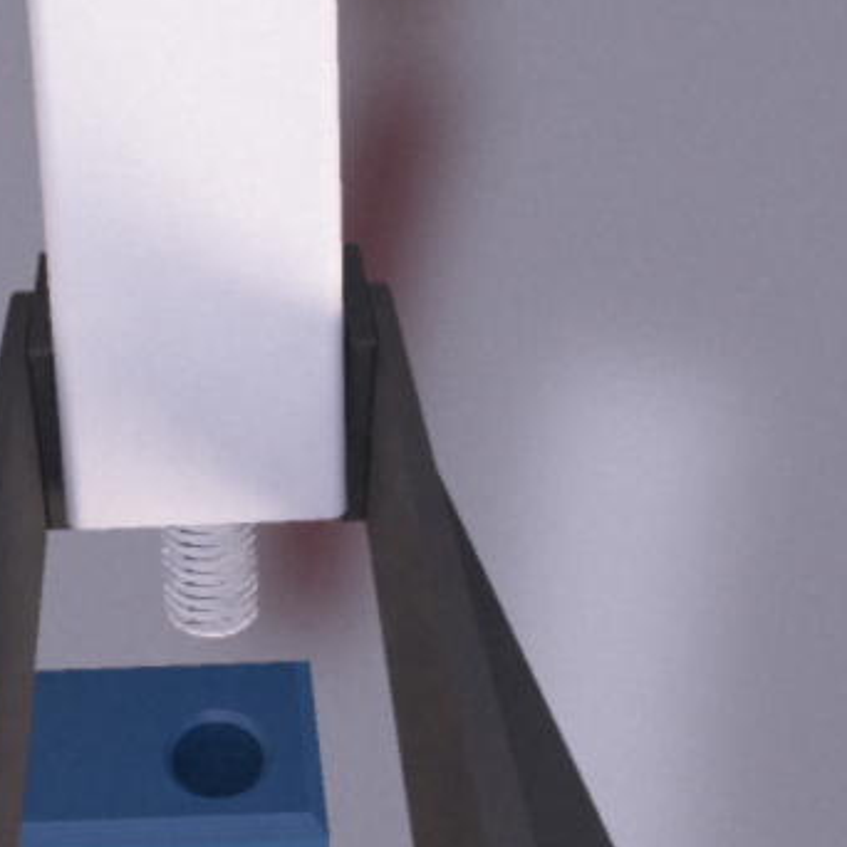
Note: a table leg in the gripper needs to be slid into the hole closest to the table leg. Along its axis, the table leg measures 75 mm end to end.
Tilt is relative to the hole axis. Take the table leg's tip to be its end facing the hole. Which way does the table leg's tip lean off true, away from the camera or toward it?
Toward
